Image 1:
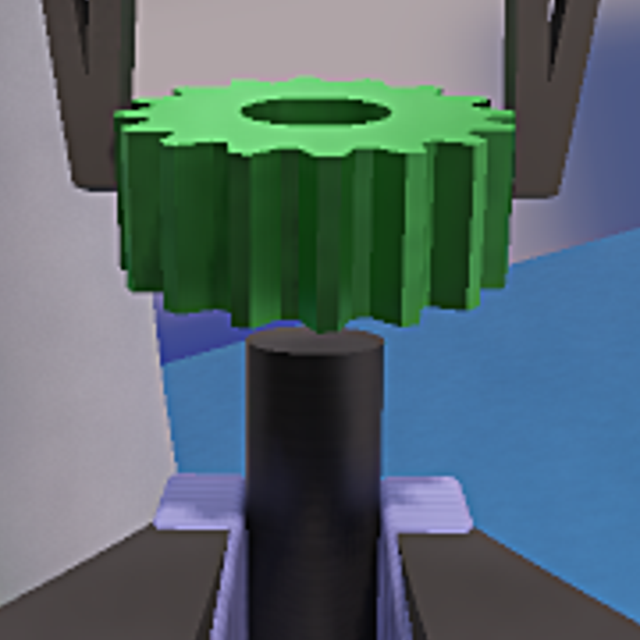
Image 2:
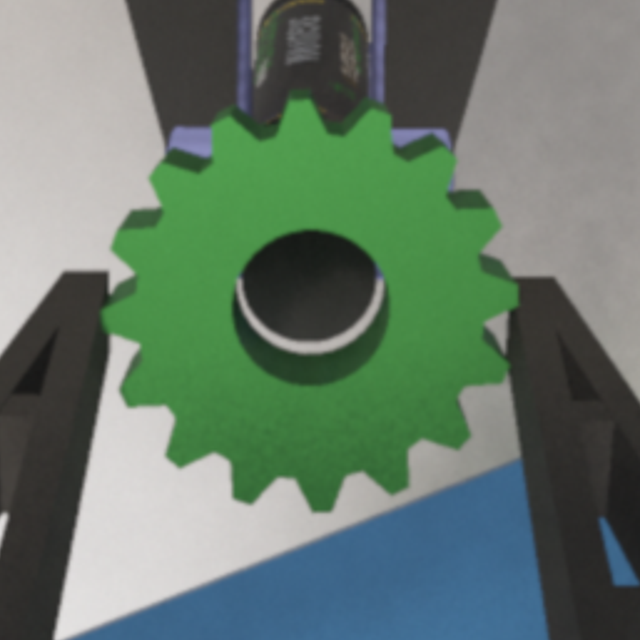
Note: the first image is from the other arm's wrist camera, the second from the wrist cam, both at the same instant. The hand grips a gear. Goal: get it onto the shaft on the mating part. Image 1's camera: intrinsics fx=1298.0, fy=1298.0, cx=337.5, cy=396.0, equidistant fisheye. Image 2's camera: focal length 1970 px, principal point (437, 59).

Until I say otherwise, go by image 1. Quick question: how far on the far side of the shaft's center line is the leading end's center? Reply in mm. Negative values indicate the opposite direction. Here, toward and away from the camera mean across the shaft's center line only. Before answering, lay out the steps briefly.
Image 1: leading end at (314, 263), shaft at (315, 339)
Image 2: leading end at (310, 280), shaft at (309, 278)
Let g be the gap along the axis, d the offset away from image 1's camera, and s the offset to the right in image 1
s ≈ -0.1 mm
In image 1 it looks 5.8 mm out along the axis: 0.98 g + 0.2 d = 5.8
In image 2 it looks 0.2 mm out along the axis: 0.32 g + 0.95 d + 0.01 s = 0.2
Solving: g = 6.3 mm, d = -1.9 mm
Answer: -1.9

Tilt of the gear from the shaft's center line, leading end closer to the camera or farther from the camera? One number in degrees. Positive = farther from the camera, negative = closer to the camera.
+10

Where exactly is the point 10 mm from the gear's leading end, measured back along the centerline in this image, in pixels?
(315, 135)

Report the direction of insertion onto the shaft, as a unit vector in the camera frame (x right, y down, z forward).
[-0.02, 0.97, 0.25]

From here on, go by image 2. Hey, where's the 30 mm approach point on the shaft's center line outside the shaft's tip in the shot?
(306, 428)

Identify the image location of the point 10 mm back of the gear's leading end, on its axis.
(311, 303)

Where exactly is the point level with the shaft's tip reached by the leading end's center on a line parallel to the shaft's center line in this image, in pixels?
(311, 254)

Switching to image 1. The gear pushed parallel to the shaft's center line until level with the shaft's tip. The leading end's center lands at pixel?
(313, 344)
